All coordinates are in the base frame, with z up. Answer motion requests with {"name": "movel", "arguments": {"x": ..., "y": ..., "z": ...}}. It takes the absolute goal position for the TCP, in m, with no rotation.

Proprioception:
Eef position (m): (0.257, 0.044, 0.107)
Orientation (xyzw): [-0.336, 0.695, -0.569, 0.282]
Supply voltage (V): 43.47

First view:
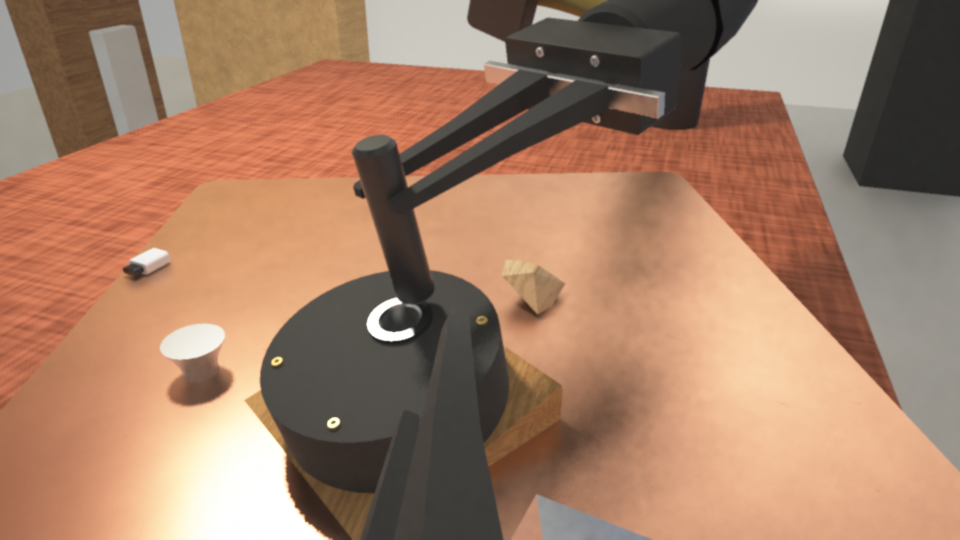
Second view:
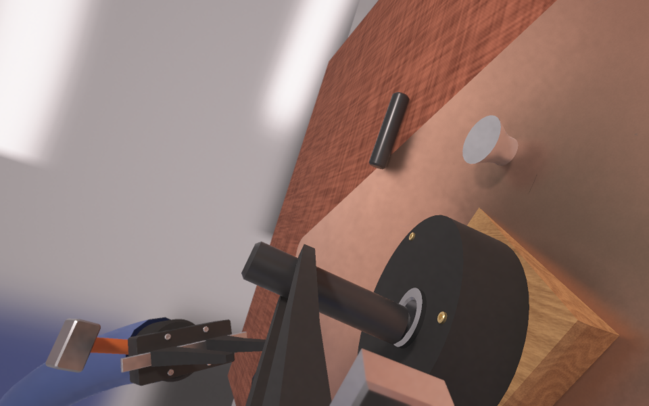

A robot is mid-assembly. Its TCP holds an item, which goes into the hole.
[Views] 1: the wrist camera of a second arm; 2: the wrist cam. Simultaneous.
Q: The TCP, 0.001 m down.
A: {"name": "movel", "arguments": {"x": 0.257, "y": 0.044, "z": 0.106}}
